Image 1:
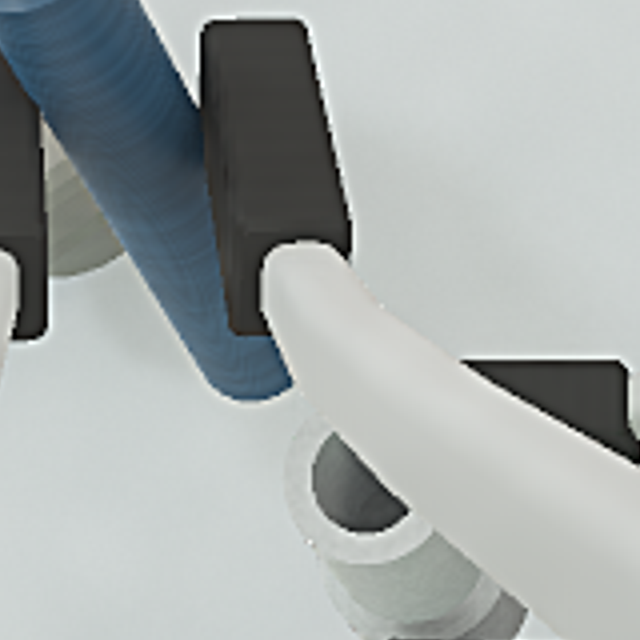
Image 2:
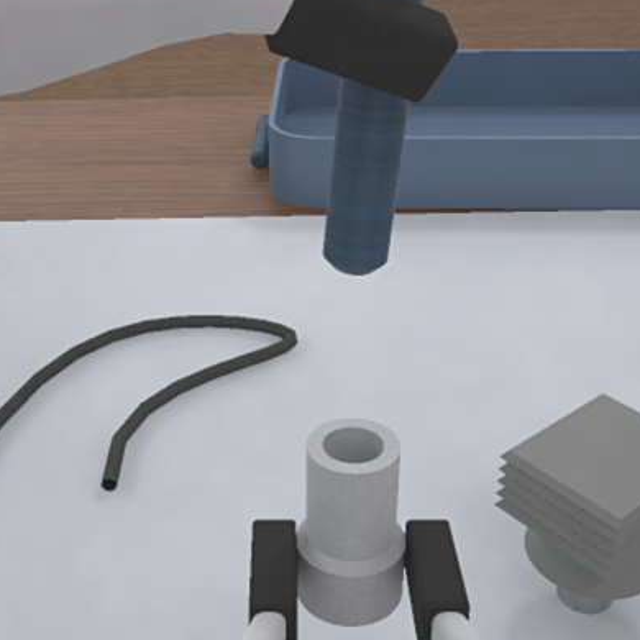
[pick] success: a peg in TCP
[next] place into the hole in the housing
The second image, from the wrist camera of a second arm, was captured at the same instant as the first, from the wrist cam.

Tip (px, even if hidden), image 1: (261, 353)
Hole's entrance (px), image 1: (366, 476)
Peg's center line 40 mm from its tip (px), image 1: (83, 46)
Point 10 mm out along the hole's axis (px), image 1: (336, 432)
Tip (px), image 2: (353, 266)
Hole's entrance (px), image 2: (353, 444)
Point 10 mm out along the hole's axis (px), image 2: (355, 385)
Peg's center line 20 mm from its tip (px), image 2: (372, 114)
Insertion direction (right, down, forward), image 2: [0.01, 0.87, 0.49]
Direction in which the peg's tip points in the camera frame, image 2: [-0.08, 0.88, 0.47]
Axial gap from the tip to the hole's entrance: 27.4 mm
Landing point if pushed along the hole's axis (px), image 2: (349, 439)
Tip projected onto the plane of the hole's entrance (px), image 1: (350, 482)

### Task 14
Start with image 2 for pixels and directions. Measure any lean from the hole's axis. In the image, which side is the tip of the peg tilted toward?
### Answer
Left

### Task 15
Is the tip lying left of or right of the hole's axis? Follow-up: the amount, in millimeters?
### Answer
Left, 0.6 mm

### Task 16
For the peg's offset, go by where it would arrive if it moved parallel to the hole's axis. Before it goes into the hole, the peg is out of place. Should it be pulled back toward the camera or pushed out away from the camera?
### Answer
Pulled back

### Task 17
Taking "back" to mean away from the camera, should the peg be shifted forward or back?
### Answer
forward

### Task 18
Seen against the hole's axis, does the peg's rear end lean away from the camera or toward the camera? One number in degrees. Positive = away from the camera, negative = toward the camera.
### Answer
1

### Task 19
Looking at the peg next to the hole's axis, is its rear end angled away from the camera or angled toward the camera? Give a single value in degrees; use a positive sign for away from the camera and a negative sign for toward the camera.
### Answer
1
